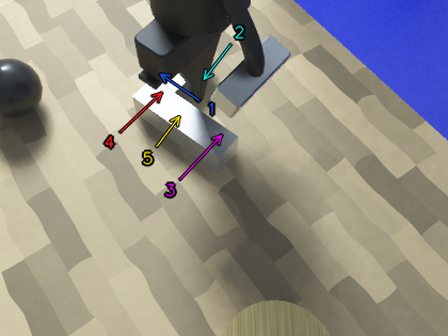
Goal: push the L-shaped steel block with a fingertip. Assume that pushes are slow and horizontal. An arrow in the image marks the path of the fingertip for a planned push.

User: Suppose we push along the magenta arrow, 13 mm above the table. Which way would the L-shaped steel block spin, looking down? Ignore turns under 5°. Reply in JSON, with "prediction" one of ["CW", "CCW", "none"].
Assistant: {"prediction": "CCW"}
